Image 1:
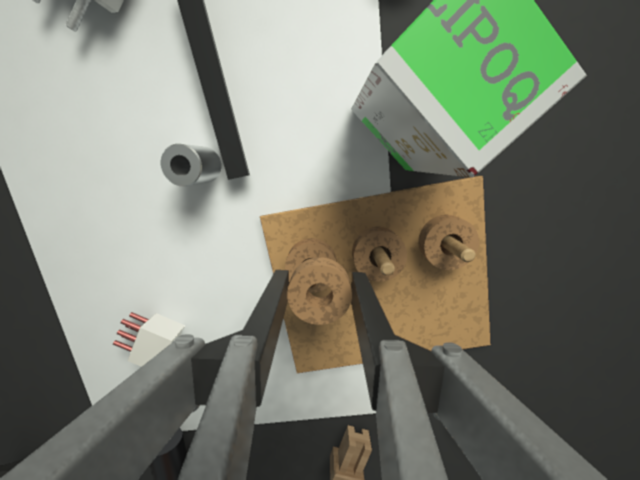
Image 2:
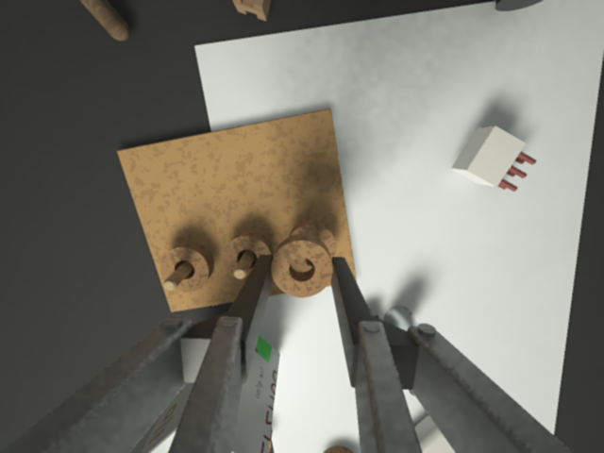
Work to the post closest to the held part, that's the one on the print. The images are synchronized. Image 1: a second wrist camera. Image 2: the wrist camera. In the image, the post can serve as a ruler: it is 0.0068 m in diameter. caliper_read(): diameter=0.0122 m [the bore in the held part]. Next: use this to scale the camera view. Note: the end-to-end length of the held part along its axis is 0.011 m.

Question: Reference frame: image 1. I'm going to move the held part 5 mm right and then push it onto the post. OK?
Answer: Not yet. That move goes the wrong way. Shift the held part 5 mm left. Then slide it straight on.
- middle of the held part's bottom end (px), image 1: [319, 285]
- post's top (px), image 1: [309, 282]
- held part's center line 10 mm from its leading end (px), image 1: [319, 294]
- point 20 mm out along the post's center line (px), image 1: [307, 301]
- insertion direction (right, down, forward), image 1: [0.01, -0.26, 0.97]
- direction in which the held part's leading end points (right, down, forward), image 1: [0.01, -0.26, 0.97]
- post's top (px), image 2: [312, 261]
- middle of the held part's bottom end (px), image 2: [302, 260]
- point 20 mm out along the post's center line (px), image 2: [313, 278]
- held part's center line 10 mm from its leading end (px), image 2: [301, 268]
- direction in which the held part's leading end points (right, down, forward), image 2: [0.01, -0.26, 0.97]
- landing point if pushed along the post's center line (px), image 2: [302, 259]
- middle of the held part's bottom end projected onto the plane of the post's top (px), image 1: [319, 284]
